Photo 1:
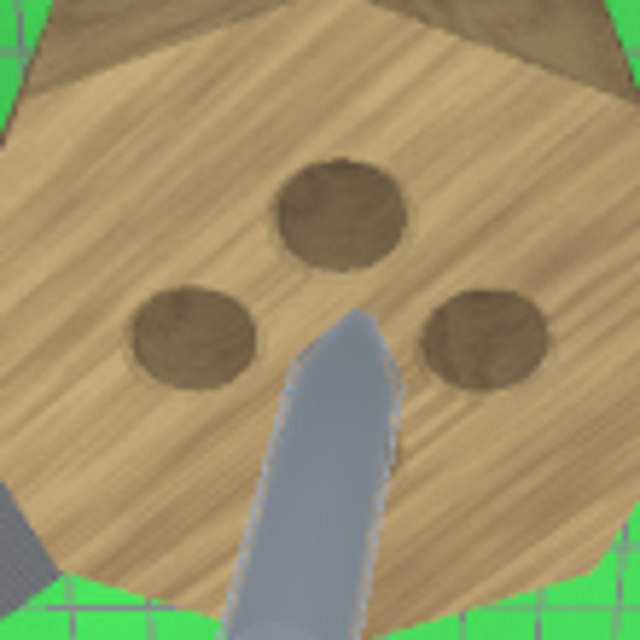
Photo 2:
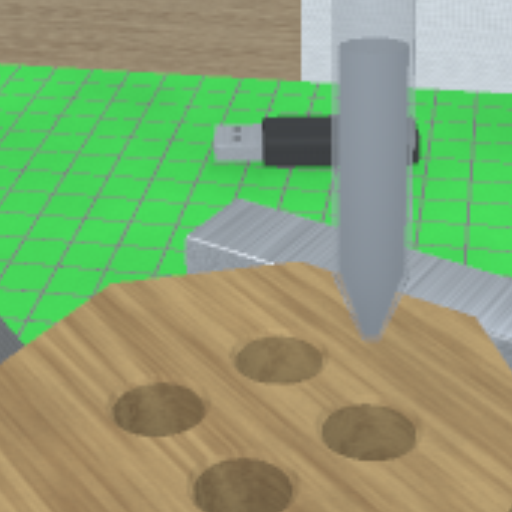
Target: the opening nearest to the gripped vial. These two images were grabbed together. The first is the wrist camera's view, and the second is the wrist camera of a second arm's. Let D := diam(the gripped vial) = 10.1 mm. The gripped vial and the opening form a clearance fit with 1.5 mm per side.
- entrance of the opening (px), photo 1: (341, 223)
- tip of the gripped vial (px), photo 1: (360, 319)
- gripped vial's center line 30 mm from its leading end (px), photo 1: (304, 567)
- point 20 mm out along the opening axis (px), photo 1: (342, 346)
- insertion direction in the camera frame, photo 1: [-0.01, -0.43, 0.90]
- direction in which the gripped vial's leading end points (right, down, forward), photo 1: [0.15, -0.46, 0.88]
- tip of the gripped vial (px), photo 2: (370, 338)
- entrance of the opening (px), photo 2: (369, 426)
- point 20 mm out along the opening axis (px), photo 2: (374, 305)
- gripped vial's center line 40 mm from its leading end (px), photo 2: (374, 41)
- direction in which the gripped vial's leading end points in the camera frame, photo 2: [0.03, 0.94, 0.34]
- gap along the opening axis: 15.8 mm
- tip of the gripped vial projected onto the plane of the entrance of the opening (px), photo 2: (367, 433)
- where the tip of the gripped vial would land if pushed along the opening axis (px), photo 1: (358, 224)
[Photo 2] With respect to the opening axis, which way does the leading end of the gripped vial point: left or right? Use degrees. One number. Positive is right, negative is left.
+2
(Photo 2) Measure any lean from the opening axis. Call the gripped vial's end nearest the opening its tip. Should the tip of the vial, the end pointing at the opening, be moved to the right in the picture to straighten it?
No
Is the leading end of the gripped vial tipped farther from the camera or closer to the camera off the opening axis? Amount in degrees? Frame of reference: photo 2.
closer, 9 deg
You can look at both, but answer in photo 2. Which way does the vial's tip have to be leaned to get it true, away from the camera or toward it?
Away
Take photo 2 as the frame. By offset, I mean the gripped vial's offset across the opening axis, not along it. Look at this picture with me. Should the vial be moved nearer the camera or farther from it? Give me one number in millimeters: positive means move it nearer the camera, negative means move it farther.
-1.6 mm
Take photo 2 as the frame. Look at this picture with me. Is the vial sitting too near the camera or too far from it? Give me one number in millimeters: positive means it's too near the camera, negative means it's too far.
+1.6 mm
